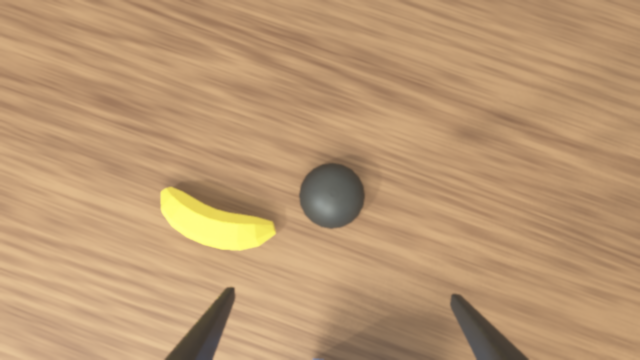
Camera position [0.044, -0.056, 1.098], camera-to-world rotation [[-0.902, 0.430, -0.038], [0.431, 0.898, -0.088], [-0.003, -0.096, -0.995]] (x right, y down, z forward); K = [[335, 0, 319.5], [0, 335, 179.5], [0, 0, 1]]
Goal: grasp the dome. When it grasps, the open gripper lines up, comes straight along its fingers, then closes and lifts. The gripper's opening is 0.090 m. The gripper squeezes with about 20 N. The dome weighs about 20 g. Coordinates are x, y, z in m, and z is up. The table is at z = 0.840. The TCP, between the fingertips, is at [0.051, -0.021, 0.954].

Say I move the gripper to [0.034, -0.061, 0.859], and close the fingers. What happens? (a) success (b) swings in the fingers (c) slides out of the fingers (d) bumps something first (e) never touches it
c
